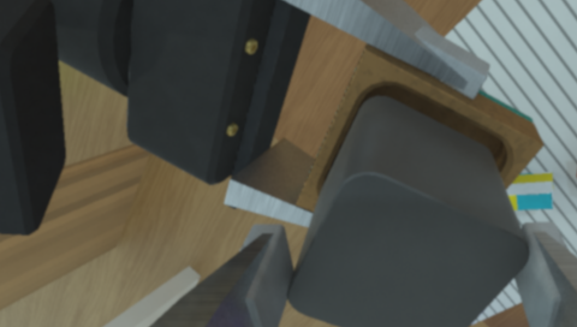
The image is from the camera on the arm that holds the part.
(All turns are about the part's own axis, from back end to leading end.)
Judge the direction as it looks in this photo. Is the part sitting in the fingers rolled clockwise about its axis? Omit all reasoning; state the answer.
yes
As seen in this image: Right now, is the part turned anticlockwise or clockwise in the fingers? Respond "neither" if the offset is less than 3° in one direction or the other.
clockwise
